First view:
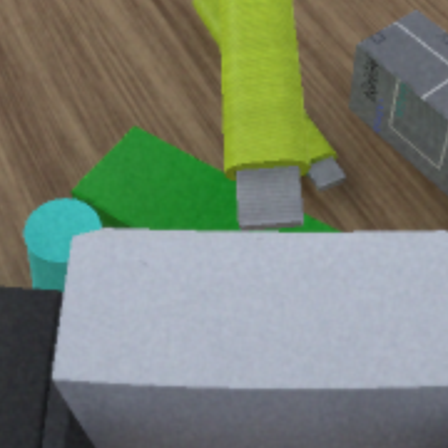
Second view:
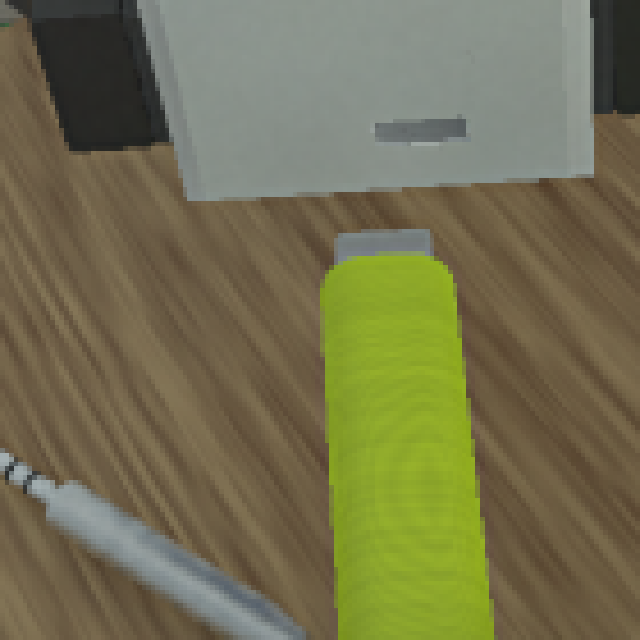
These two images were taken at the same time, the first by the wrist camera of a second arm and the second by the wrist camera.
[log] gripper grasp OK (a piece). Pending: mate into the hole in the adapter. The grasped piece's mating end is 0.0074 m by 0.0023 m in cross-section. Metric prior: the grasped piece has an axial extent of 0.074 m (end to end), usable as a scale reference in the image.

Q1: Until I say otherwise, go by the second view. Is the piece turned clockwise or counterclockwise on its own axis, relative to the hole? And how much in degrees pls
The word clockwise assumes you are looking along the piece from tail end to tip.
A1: Clockwise, 4 degrees
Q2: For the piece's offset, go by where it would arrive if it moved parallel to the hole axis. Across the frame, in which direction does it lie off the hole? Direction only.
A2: left
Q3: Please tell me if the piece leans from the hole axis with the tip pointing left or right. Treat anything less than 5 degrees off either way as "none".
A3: none
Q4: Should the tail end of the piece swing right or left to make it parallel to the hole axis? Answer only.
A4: Left
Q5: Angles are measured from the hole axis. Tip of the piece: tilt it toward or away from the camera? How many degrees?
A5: Toward, 14°
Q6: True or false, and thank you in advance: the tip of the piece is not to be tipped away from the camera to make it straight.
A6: True
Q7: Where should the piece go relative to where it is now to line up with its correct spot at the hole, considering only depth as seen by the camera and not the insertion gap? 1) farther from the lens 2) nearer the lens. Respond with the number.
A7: 2
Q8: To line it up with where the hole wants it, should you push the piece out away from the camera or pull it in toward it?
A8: Pull in
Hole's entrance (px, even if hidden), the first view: [240, 307]
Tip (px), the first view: [271, 226]
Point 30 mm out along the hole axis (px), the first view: [247, 89]
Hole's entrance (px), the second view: [421, 132]
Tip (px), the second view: [383, 242]
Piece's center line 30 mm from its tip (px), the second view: [405, 502]
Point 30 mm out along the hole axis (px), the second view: [424, 426]
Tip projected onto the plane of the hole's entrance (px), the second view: [384, 145]
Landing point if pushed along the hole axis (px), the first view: [270, 312]
